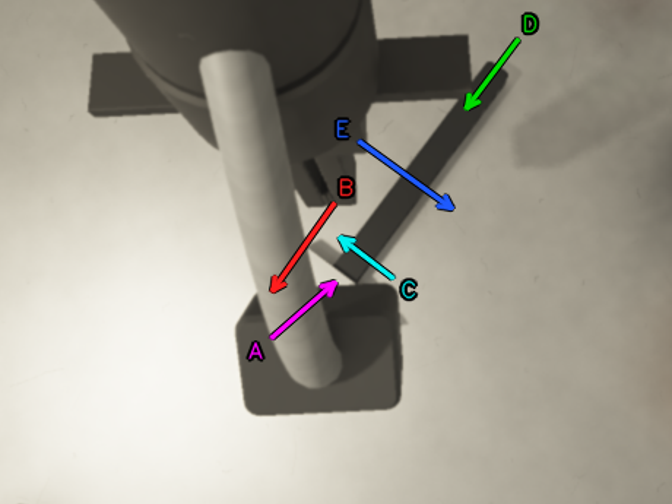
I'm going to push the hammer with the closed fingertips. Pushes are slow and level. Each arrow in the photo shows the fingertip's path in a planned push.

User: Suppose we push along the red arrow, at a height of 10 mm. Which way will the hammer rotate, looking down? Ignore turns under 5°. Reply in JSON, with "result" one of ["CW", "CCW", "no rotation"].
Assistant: {"result": "CCW"}

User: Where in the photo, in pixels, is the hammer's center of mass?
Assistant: (343, 270)

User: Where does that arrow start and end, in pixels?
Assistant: From (333, 204) to (273, 290)
